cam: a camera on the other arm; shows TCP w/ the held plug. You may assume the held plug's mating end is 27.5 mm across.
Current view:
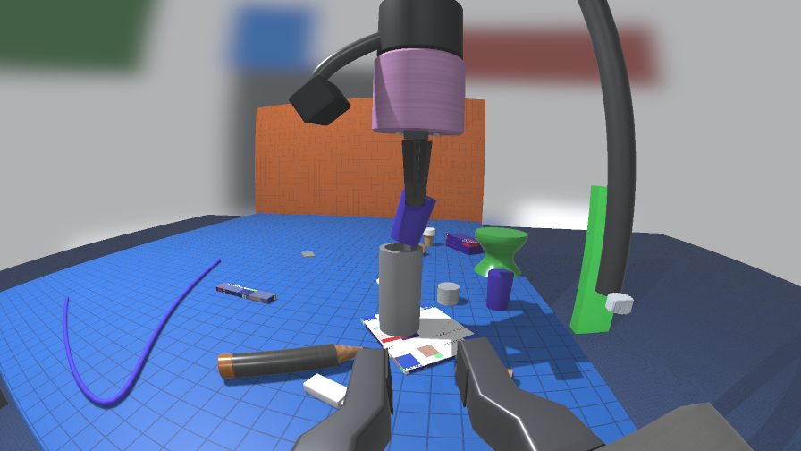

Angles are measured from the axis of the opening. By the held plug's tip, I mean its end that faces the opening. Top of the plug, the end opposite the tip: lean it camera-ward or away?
Away
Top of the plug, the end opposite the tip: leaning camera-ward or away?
Camera-ward
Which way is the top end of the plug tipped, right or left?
It's tipped right.
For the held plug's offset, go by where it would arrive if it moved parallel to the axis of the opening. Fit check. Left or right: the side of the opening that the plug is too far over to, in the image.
Right
